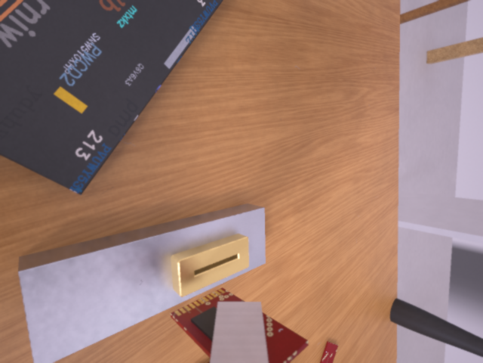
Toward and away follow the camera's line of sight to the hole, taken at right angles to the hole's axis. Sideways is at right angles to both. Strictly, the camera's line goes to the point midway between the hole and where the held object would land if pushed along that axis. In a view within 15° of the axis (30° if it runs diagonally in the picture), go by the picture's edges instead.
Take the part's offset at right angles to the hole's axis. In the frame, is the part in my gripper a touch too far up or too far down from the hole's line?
down
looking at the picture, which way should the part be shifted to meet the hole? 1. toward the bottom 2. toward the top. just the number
2
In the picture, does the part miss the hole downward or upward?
It misses downward in the picture.
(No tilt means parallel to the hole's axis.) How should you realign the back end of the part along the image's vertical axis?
Tilt it down
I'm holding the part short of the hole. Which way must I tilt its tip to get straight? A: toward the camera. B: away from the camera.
A
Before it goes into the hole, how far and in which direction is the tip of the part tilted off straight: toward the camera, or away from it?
2° away from the camera
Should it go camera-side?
No.
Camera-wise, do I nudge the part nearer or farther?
farther
